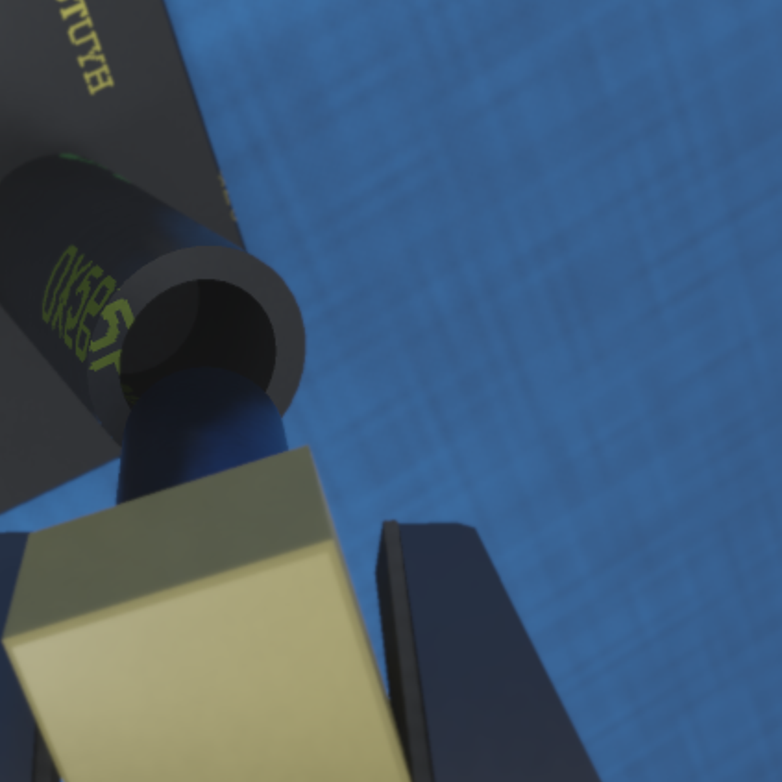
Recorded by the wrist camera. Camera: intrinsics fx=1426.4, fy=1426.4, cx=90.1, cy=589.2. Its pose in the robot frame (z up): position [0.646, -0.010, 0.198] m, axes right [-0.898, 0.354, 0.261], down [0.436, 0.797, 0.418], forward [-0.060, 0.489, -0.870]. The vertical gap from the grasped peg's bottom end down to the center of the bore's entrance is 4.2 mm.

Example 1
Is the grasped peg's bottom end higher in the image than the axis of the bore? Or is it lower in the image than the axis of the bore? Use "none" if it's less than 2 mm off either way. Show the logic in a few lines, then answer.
Tip at [203, 446], bore at [198, 361]
Gap along the axis ≈ 4.2 mm
Pushed straight in, it lands at [190, 433]
Its miss has a component of 71.3 px toward the bottom of the picture
Scale that way ≈ 9.2 px/mm
Offset = 71.3 / 9.2 = 7.8 mm
Answer: Lower
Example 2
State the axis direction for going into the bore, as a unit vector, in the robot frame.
[0.00, 0.00, -1.00]
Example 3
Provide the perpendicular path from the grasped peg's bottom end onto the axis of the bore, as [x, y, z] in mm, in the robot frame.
[-3.4, -7.0, 0.0]
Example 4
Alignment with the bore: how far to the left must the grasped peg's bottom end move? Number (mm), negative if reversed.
-0.6
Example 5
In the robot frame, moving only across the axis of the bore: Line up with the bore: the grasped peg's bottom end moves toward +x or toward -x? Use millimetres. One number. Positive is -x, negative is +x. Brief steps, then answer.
Move to the right ≈ 0.6 mm, along [-0.93, 0.37, 0.00]
Move toward the bottom of the picture ≈ -7.7 mm, along [0.37, 0.93, 0.00]
x: 0.6 × -0.93 + -7.7 × 0.37 = -3.4 mm
Answer: 3.4
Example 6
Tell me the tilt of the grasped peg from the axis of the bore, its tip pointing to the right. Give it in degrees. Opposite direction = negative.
18
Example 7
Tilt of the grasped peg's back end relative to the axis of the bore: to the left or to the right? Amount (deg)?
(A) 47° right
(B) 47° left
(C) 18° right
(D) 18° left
D
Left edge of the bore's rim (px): [119, 368]
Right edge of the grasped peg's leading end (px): [285, 447]
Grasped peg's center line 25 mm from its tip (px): [208, 539]
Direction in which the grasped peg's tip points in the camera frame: [0.06, -0.41, 0.91]
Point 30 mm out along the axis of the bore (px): [313, 460]
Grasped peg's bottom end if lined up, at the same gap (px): [212, 373]
